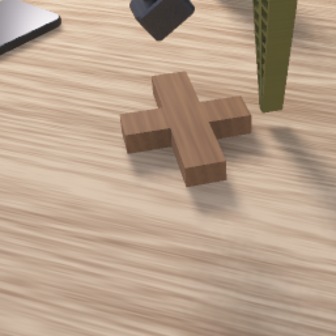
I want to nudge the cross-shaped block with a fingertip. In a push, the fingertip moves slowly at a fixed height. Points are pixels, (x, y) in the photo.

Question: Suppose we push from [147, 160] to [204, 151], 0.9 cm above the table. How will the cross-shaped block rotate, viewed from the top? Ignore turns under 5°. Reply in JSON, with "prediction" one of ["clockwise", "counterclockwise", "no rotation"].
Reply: {"prediction": "counterclockwise"}
